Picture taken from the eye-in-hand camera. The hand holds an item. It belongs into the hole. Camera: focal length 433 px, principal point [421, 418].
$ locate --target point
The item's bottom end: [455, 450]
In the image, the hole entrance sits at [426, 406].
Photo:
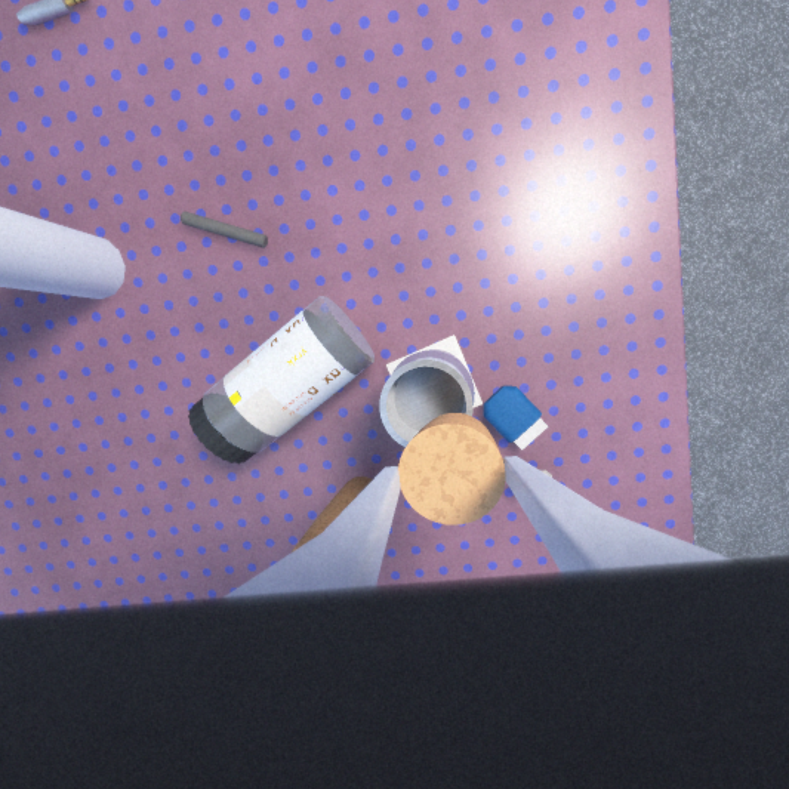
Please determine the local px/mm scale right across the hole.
2.4
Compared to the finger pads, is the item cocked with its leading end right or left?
right
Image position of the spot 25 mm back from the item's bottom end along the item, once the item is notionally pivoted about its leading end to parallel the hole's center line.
[456, 468]
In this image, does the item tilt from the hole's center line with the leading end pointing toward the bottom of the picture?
no
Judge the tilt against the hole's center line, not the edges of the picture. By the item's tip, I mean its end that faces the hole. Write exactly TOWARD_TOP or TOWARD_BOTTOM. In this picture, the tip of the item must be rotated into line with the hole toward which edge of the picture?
TOWARD_BOTTOM
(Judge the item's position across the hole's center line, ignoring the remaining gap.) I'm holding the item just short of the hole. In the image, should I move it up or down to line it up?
up
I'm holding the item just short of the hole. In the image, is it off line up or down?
down
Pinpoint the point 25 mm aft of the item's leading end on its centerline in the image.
[451, 472]
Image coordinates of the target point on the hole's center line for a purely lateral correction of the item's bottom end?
[423, 413]
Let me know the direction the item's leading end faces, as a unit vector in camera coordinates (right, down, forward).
[0.12, -0.23, 0.96]
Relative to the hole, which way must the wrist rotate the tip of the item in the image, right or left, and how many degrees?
Left, 3.6 degrees
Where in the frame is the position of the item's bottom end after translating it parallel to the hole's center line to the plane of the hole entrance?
[454, 440]
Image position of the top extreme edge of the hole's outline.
[426, 366]
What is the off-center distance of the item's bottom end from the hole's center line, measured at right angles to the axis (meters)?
0.0190 m
